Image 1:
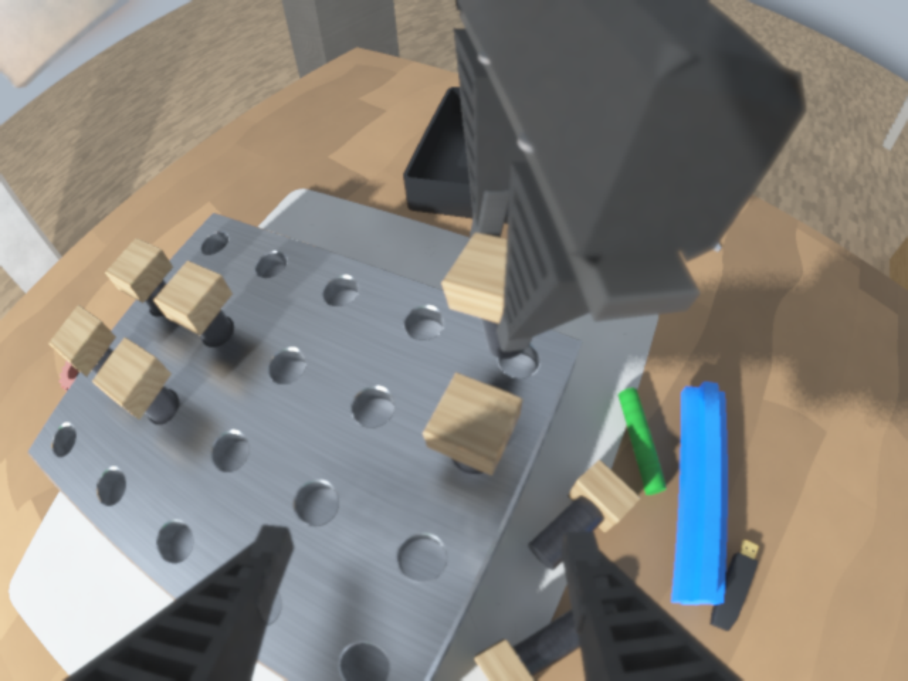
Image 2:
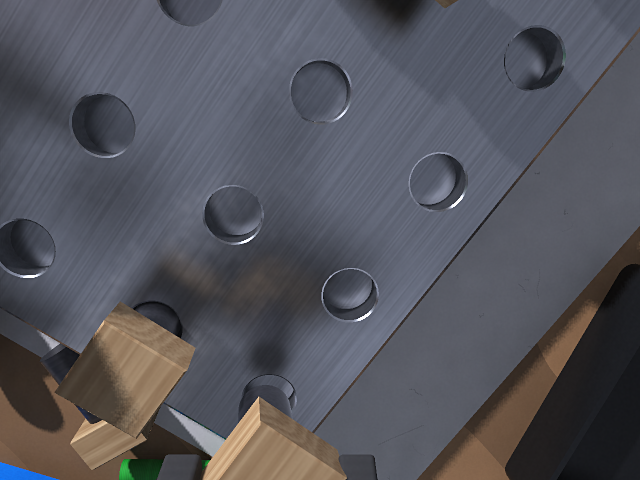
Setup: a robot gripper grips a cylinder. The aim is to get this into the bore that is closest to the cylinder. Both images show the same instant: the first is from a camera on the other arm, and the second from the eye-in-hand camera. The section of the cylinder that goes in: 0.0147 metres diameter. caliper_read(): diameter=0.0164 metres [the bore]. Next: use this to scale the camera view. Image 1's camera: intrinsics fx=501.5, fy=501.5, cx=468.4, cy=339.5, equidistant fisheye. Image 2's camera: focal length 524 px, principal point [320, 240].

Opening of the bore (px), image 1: [519, 358]

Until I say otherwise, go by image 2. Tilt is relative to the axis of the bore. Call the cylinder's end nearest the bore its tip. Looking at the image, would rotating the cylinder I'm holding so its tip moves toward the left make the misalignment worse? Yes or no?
Yes

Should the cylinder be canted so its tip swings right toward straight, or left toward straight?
Right
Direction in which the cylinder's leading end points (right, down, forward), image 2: [-0.14, -0.10, 0.99]
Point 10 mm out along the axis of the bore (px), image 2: [268, 417]

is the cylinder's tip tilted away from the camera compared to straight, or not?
yes

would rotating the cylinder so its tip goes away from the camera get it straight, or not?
no
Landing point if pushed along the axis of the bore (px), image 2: [266, 382]
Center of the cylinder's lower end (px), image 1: [507, 342]
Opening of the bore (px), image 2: [269, 399]
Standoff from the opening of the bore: 15.2 mm
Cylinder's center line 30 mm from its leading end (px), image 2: [268, 465]
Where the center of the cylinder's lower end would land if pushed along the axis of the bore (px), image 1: [505, 363]
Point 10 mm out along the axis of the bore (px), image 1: [520, 345]
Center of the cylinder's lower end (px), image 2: [264, 410]

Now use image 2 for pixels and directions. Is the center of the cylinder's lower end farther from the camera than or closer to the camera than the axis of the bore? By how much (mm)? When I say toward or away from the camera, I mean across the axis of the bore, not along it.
Closer, 5.7 mm
